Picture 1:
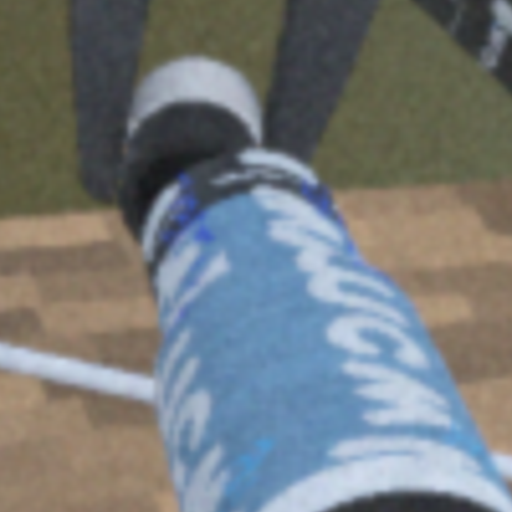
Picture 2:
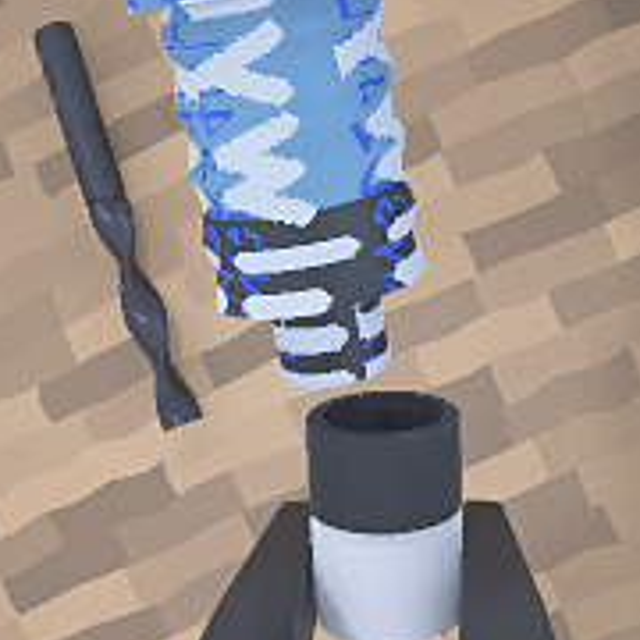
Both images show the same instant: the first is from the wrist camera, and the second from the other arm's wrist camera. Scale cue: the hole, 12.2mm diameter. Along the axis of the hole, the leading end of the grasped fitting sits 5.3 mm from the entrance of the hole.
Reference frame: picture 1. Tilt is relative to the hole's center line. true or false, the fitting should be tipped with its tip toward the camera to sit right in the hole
true
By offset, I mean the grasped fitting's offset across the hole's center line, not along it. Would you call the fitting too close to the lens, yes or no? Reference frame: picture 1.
Yes
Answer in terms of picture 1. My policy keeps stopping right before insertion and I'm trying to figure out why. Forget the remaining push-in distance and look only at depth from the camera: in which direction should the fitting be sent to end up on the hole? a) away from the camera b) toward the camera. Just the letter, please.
a
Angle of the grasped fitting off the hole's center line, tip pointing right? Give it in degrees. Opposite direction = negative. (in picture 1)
-8
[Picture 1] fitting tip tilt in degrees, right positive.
-8
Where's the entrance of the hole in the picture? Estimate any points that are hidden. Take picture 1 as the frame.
(190, 200)
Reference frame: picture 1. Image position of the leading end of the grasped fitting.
(231, 210)
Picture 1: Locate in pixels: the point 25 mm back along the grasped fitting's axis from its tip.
(268, 313)
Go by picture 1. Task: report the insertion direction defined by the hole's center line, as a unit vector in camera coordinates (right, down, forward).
[-0.14, -0.60, 0.79]
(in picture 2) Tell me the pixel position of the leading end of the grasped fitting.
(337, 368)
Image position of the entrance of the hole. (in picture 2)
(382, 412)
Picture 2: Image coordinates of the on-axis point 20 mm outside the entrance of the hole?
(377, 216)
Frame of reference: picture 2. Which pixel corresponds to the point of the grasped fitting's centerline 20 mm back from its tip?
(299, 171)
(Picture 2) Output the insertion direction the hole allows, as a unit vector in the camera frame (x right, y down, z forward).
[0.00, 0.91, 0.42]
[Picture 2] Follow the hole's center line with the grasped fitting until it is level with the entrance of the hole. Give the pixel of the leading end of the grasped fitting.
(339, 419)
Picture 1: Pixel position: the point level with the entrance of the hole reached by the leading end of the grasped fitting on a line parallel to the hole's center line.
(231, 189)
